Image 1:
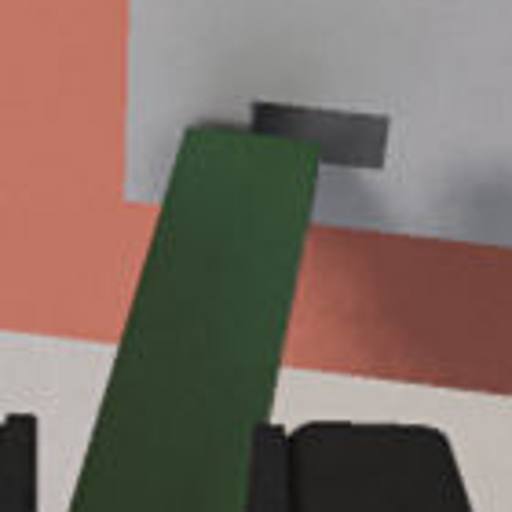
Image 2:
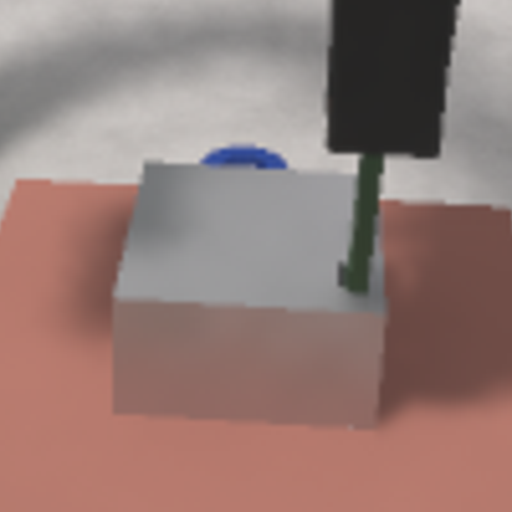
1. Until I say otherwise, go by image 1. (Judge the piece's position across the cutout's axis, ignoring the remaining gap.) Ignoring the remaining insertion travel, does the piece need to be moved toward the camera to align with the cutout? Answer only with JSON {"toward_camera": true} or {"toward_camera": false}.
{"toward_camera": true}

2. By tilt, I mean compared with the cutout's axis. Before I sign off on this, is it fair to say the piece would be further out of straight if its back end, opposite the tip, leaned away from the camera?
Yes

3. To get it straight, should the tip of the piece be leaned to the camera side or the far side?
Lean it 2° to the far side.

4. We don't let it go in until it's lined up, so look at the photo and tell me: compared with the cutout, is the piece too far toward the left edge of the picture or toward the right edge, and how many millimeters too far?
Toward the left edge, 4.4 mm

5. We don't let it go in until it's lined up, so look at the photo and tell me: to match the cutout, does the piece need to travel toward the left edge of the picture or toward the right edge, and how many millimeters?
Toward the right edge, 4.4 mm

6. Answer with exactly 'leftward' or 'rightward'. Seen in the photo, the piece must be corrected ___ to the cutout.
rightward
